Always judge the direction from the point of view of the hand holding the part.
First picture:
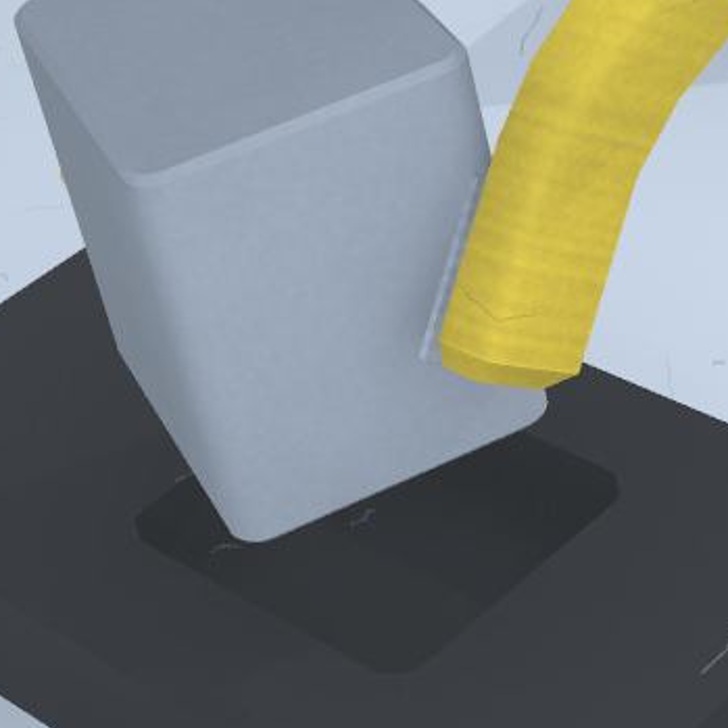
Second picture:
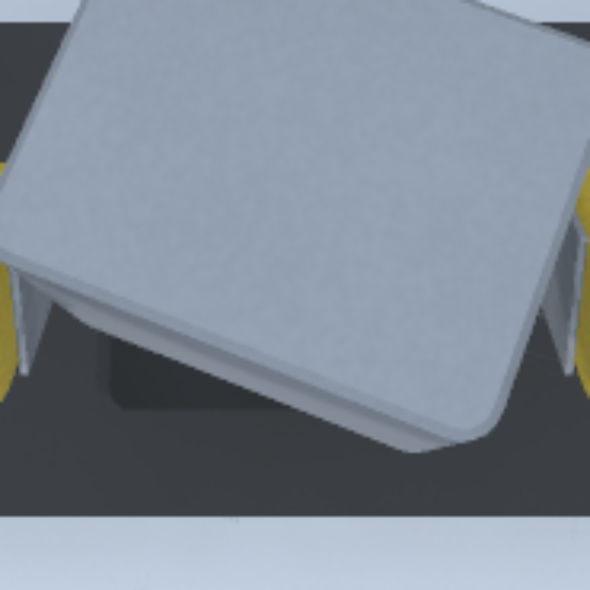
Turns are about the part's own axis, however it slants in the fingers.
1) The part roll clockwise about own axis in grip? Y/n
yes

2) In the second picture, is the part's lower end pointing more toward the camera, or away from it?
away
